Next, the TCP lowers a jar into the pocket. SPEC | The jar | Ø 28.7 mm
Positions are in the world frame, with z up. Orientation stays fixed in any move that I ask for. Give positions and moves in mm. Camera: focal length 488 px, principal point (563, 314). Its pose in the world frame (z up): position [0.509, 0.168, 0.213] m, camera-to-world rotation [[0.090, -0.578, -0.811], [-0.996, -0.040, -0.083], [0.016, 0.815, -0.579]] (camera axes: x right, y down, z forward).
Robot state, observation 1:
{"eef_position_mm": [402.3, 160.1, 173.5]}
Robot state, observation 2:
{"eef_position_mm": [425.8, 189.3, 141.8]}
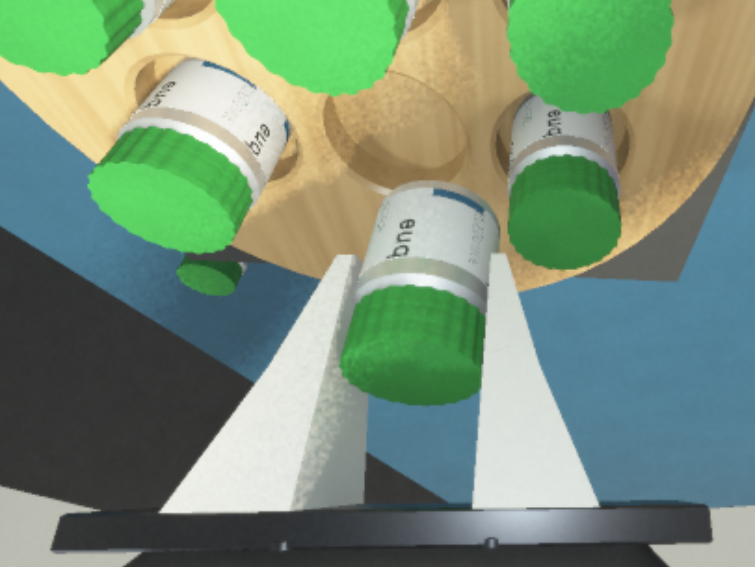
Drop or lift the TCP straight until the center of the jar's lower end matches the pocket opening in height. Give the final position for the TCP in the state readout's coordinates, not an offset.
[425.8, 189.3, 116.2]
